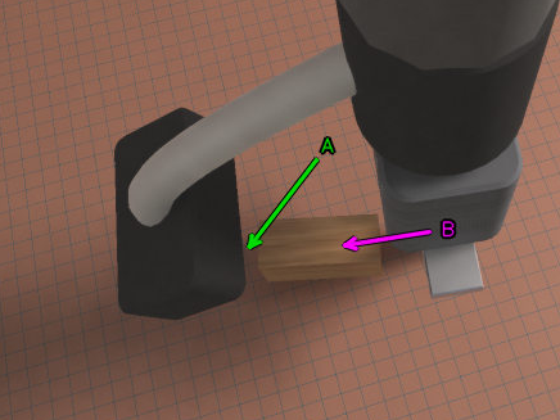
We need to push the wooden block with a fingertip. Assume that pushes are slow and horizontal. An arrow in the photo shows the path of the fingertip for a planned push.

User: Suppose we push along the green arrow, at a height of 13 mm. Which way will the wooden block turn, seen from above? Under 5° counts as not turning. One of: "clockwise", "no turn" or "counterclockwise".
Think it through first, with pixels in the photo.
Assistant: The push goes from (316, 159) to (249, 246).
In the photo, it goes mostly down.
The center of mass is at (322, 248).
The push's line passes left of the center of mass.
Pushing down, left of the center of mass, turns it counterclockwise.
Answer: counterclockwise
